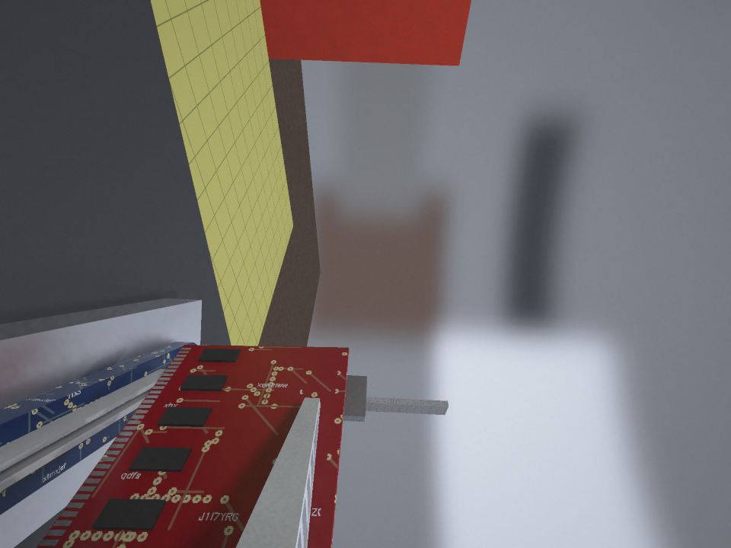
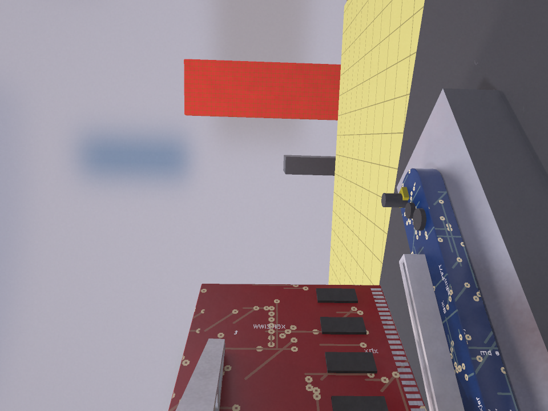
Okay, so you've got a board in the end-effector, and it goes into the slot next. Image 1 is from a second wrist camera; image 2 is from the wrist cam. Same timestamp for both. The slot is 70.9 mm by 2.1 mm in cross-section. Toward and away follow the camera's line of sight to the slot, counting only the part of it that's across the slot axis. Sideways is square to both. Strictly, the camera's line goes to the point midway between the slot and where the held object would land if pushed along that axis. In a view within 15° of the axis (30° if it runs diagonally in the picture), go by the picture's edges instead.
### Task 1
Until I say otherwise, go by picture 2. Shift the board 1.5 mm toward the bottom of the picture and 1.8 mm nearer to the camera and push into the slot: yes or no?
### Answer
No. That move goes the wrong way. Turn the board 26° clockwise, as seen from its back end. Move the board 1.5 mm toward the bottom of the picture and 1.8 mm further from the camera. Then guide it straight in.
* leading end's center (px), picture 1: (130, 420)
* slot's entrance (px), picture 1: (111, 414)
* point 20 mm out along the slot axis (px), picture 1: (177, 417)
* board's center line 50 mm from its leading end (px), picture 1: (295, 423)
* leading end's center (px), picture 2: (410, 368)
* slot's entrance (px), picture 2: (426, 374)
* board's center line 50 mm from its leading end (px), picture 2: (231, 367)
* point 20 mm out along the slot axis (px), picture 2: (355, 373)
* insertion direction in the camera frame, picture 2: [1.00, 0.03, 0.03]
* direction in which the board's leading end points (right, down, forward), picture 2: [1.00, 0.01, 0.00]
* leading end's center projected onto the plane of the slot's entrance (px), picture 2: (427, 368)
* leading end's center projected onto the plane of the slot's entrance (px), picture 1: (113, 420)
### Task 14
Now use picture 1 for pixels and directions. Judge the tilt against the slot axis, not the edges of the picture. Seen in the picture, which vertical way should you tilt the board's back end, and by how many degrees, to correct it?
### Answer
Down, 2°
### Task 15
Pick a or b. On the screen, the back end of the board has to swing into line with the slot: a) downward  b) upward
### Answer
a
